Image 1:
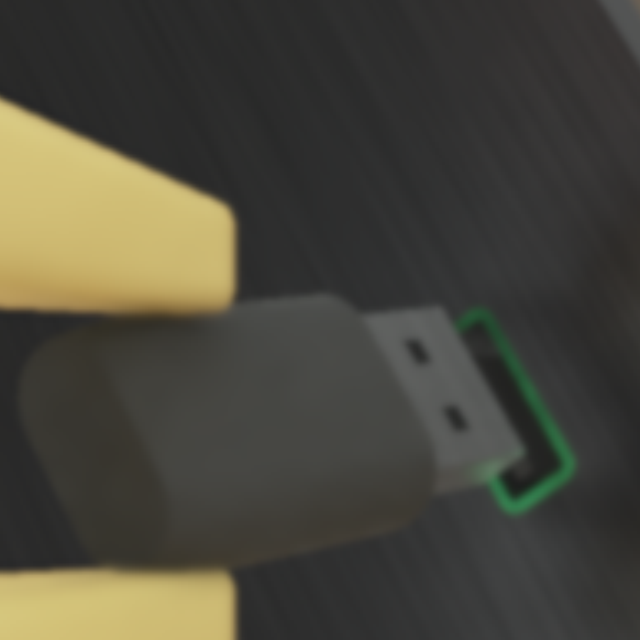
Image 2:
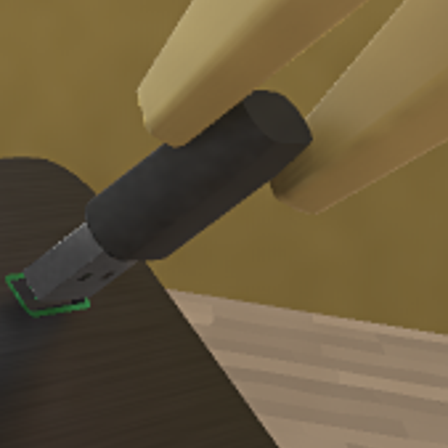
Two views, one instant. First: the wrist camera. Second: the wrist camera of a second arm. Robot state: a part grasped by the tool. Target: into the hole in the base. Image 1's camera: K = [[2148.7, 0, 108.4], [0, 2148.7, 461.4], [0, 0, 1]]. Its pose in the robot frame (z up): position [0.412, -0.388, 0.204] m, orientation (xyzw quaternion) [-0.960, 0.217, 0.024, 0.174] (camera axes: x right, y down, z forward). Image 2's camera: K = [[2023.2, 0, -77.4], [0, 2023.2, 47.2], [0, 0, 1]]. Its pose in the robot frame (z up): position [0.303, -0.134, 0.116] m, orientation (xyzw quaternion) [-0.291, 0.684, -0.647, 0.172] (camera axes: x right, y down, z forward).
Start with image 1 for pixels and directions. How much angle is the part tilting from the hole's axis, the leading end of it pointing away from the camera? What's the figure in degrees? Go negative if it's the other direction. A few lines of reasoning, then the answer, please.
Leading end at [462, 395]
30 mm back along its center line: [174, 441]
If it were straight, that would be at [191, 386]
The difference has a component of 18.5 px away from the camera
At about 13.23 px/mm, that's 18.5 / 13.23 = 1.4 mm
Its back end leans asin(1.4 / 30) = 3° that way, so its leading end points toward the camera
Answer: -3
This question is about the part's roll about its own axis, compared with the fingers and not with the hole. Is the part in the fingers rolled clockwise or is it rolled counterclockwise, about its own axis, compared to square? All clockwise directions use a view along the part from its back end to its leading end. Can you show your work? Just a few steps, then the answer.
Across its leading end, its midline runs from [420, 322] to [504, 469]
Square in the fingers, that would run from [457, 308] to [467, 481]
So it's rolled about 31° counterclockwise
Answer: Counterclockwise
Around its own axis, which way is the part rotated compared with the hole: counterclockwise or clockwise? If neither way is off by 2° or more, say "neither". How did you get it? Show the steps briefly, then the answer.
Across its leading end, its midline runs from [420, 322] to [504, 469]
Matched to the hole, that would run from [419, 323] to [506, 468]
So it's rolled about 1° clockwise
Answer: neither
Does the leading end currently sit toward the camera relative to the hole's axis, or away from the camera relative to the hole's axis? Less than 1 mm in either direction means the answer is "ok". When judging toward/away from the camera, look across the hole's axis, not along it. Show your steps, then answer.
Image 1: leading end at [462, 395], hole at [496, 410]
Image 2: leading end at [55, 285], hole at [48, 291]
Let g be the gap along the axis, d the offset away from image 1's camera, and s the offset downward in image 1
s ≈ -1.0 mm
In image 1 it looks 2.4 mm out along the axis: 0.51 g + 0.86 d + 0.01 s = 2.4
In image 2 it looks 1.2 mm out along the axis: 0.87 g - 0.41 d + 0.29 s = 1.2
Solving: g = 2.4 mm, d = 1.4 mm
Answer: Away
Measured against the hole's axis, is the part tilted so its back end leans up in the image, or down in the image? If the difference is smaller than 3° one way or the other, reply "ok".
Down
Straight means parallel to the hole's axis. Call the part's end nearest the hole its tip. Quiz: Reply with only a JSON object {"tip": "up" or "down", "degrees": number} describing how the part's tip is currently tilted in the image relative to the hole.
{"tip": "up", "degrees": 6}
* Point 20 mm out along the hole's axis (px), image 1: [331, 406]
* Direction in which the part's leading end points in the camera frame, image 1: [0.69, -0.11, 0.72]
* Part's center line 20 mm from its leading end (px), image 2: [171, 197]
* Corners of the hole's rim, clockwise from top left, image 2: [8, 280], [65, 272], [86, 303], [30, 312]
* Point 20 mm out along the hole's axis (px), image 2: [149, 191]
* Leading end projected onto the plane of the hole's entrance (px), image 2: [43, 296]
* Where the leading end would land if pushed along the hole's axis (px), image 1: [479, 395]
